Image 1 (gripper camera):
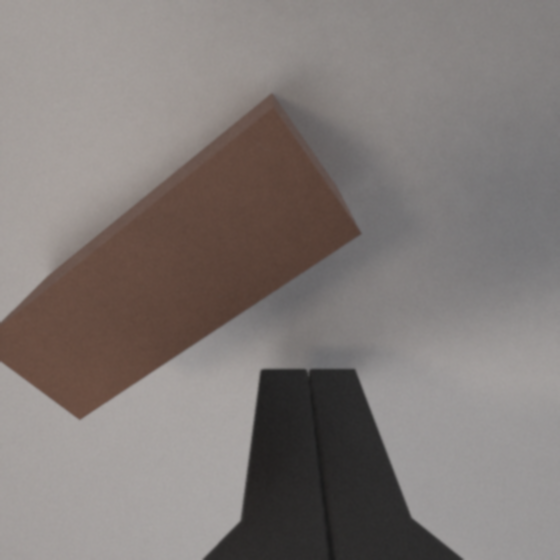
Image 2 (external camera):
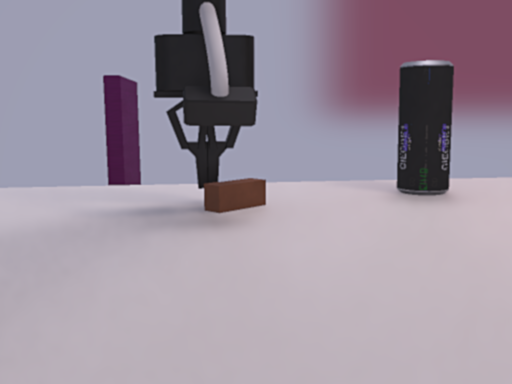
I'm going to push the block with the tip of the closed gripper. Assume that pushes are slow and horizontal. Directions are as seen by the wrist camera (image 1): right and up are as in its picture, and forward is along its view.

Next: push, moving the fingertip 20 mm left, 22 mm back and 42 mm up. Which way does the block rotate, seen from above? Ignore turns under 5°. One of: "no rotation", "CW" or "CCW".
CCW

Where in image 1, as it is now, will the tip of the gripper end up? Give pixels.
(183, 172)

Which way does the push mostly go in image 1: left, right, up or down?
up

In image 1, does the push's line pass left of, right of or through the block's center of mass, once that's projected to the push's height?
Right of it

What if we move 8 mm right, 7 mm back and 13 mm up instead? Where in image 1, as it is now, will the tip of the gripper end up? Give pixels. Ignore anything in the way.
(349, 350)
